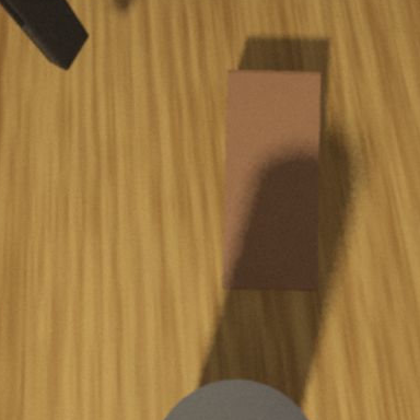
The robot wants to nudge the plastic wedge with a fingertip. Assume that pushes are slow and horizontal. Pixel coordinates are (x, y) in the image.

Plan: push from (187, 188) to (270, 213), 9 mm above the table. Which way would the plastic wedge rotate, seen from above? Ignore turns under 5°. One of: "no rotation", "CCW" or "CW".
CCW
